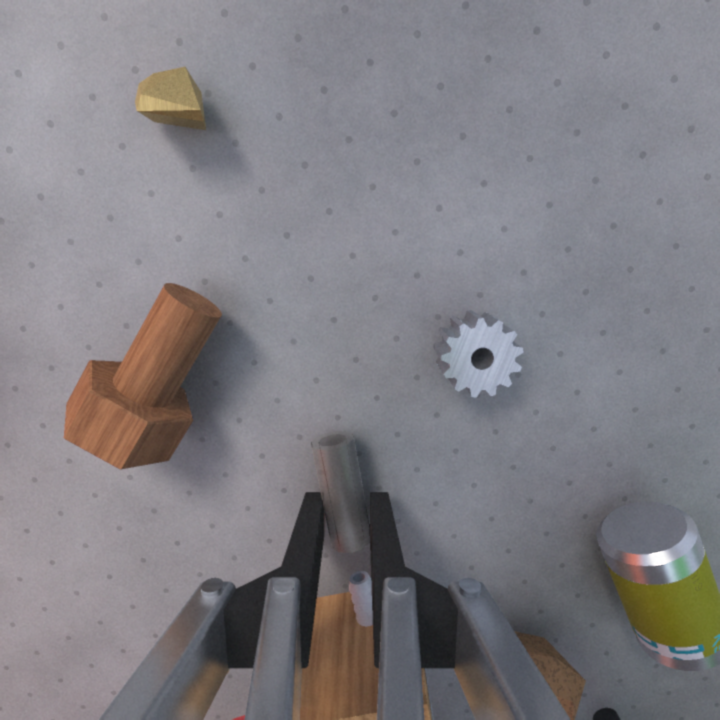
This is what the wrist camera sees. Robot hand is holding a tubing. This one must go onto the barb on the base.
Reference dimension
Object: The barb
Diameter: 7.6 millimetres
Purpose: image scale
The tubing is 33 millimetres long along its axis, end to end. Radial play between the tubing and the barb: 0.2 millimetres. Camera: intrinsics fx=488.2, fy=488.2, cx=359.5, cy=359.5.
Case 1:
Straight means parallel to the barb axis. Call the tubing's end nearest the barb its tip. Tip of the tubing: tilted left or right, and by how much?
Left by 3°

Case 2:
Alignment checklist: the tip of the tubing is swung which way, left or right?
left

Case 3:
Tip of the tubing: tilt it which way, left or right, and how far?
3° to the right

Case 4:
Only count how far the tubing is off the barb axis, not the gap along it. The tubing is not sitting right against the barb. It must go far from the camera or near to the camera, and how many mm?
Near to the camera, by 4.2 mm.
